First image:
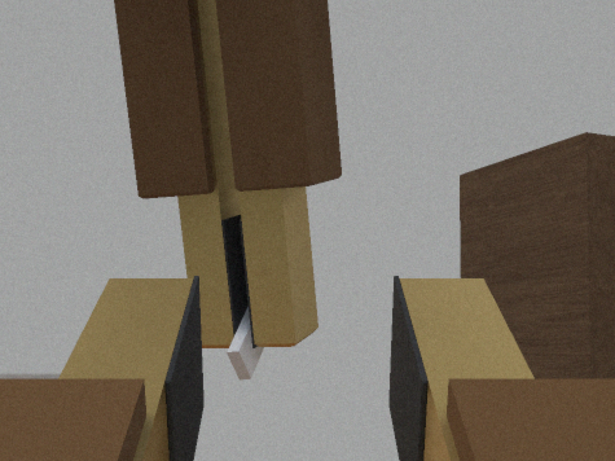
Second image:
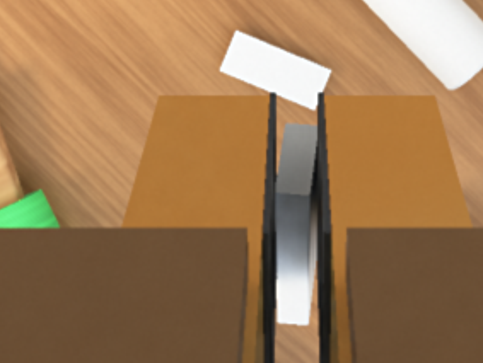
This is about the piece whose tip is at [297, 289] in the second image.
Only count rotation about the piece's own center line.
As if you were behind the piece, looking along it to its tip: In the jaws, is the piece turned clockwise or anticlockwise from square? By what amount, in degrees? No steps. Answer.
6.2 degrees clockwise
